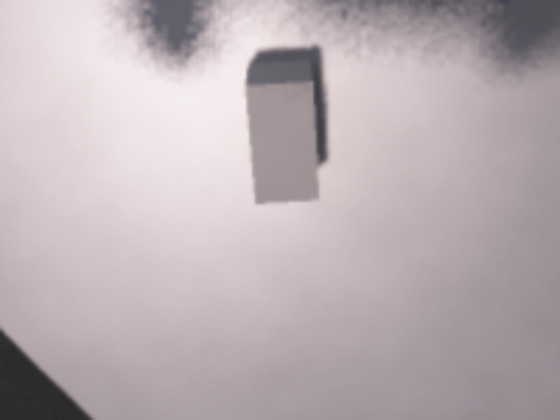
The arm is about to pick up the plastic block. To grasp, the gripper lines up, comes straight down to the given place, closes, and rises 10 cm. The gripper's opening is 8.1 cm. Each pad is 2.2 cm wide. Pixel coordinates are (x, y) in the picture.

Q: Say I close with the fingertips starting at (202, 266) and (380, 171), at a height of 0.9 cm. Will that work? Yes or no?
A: No
